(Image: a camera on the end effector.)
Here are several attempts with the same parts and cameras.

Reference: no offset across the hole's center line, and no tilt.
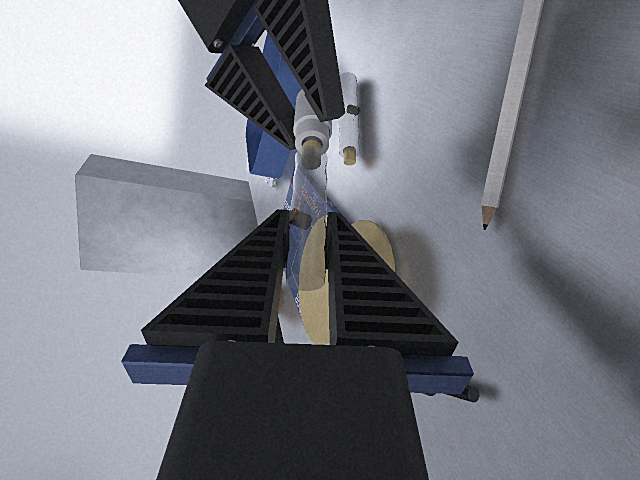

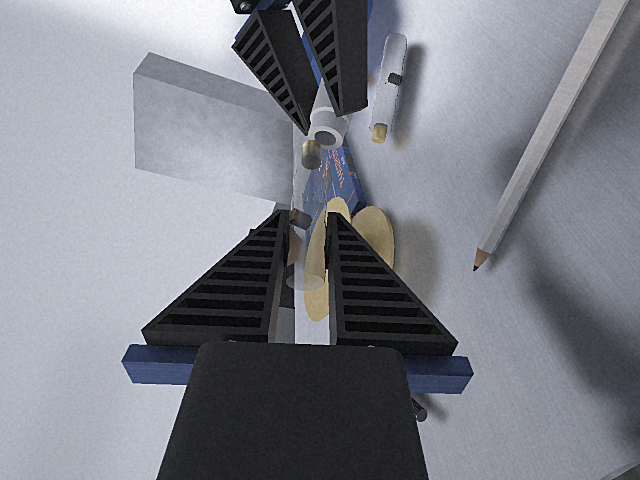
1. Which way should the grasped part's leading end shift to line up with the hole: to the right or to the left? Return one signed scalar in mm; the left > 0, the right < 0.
-5.2
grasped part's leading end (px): [311, 147]
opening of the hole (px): [325, 138]
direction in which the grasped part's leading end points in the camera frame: [0.02, -0.83, 0.56]
